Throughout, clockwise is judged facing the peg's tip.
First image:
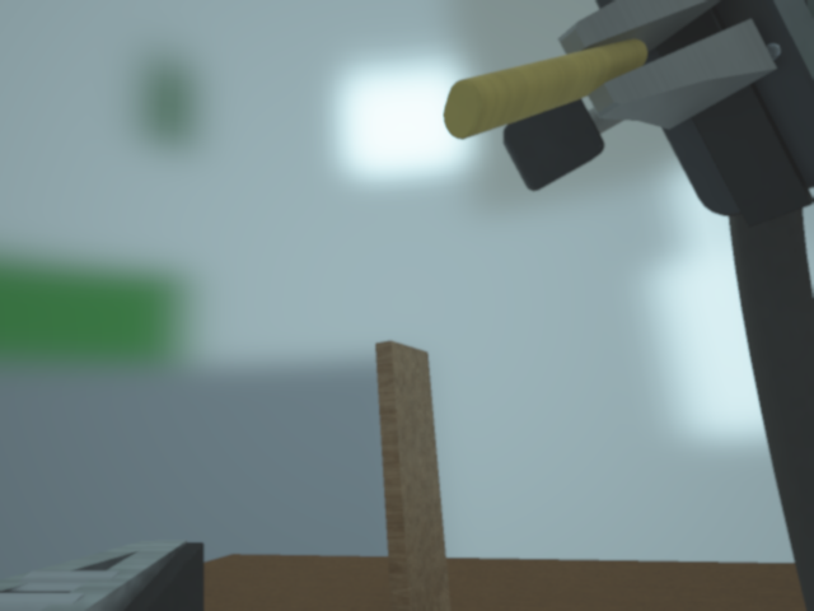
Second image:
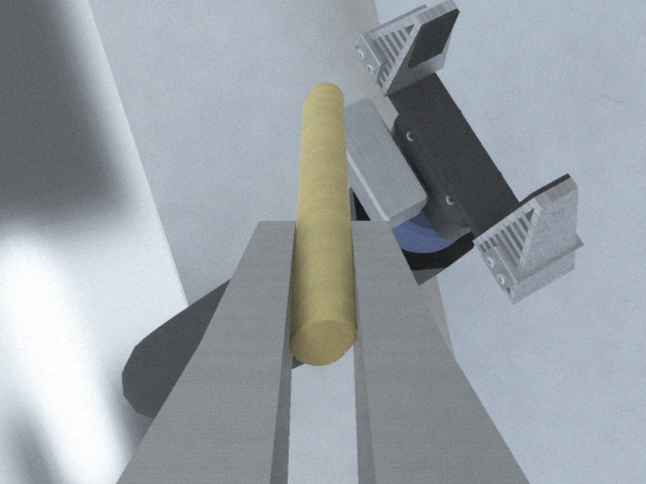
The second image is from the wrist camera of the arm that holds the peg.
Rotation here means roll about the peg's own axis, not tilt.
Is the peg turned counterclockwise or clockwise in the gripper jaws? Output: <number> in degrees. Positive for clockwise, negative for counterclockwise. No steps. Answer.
-29
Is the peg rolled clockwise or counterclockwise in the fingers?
counterclockwise
